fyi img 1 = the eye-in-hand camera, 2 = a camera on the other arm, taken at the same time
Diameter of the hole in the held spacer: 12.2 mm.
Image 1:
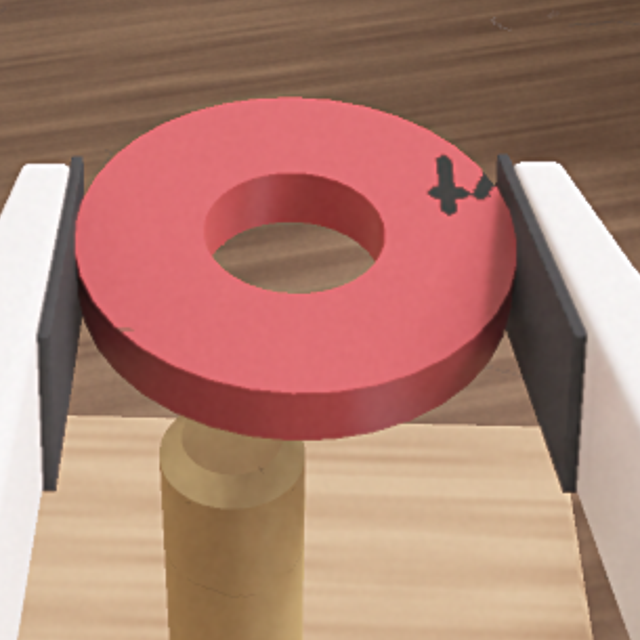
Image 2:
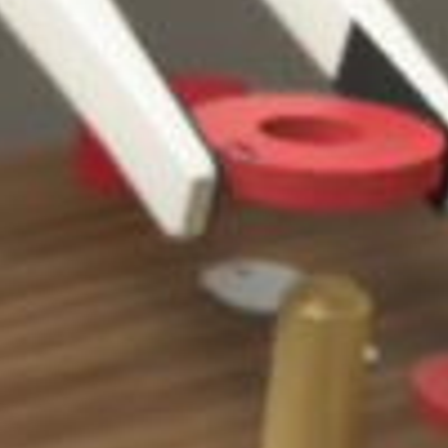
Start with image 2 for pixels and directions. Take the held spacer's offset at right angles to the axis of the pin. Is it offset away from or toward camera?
Toward

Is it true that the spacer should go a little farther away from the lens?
Yes

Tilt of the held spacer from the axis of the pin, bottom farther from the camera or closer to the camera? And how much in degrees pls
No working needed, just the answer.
closer, 0.7°

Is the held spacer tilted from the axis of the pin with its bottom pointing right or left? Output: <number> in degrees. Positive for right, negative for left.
1.5
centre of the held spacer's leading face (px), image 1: [292, 280]
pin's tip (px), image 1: [231, 436]
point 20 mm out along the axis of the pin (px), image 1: [227, 229]
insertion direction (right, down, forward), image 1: [0.04, 0.81, 0.58]
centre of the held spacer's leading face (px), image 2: [307, 167]
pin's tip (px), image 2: [327, 287]
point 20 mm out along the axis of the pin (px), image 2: [347, 130]
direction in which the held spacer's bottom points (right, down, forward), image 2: [-0.02, 0.94, 0.34]
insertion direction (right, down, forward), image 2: [-0.04, 0.93, 0.35]
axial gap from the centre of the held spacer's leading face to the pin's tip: 15.6 mm
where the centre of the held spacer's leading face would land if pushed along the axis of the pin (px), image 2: [293, 289]
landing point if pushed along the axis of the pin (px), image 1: [291, 439]
